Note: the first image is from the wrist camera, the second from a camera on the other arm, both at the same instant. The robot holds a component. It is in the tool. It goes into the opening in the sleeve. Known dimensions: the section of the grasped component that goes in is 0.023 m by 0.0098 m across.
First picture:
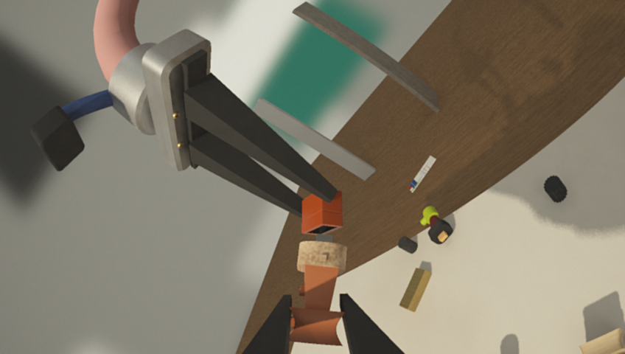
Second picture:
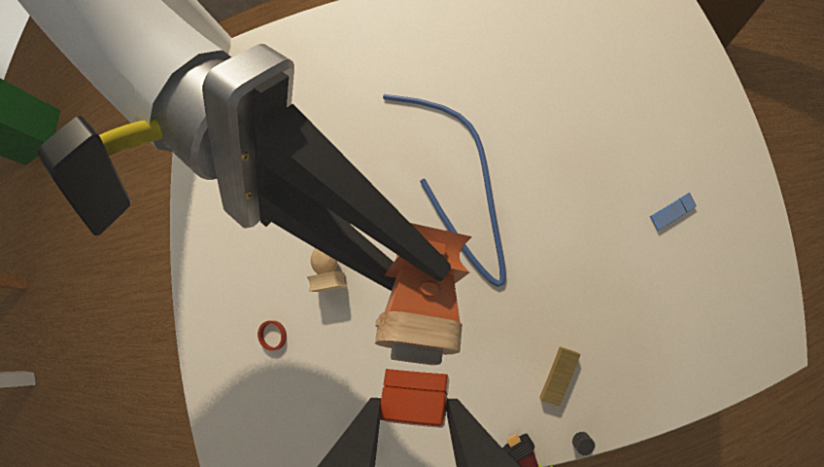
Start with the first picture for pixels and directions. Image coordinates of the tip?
(323, 238)

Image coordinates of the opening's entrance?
(321, 230)

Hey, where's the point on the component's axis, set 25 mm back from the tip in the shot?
(319, 277)

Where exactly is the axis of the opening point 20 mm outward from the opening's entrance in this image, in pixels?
(321, 260)

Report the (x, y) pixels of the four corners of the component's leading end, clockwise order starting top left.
(316, 233), (332, 235), (329, 243), (315, 241)

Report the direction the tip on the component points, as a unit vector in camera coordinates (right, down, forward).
[0.10, -0.89, 0.45]

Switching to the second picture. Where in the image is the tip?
(415, 362)

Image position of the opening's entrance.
(418, 374)

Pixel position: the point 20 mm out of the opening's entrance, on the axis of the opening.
(423, 334)

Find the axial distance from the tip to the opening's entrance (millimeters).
6.1

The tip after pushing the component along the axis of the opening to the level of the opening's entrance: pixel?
(414, 374)

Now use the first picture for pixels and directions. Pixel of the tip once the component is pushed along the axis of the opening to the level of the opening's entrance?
(323, 229)

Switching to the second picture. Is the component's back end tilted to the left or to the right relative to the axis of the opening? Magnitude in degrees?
0.7 deg left

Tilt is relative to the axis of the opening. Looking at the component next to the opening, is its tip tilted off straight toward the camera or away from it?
Its tip is tilted off away from the camera.

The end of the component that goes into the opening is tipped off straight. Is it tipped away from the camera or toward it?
away

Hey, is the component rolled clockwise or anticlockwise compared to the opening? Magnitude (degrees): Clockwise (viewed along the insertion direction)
24.9 deg anticlockwise

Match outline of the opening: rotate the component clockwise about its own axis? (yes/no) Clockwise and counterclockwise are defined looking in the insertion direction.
Yes

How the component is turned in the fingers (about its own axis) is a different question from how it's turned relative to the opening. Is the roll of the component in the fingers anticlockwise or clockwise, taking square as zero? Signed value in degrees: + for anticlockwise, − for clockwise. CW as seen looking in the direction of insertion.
-0.6

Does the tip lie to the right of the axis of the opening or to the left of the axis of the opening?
Left

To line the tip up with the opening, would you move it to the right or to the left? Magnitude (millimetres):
2.0 mm right

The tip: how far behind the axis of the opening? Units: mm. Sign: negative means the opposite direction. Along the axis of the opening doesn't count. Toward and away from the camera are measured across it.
0.5

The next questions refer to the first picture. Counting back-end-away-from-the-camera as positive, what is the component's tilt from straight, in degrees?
-2.6 degrees
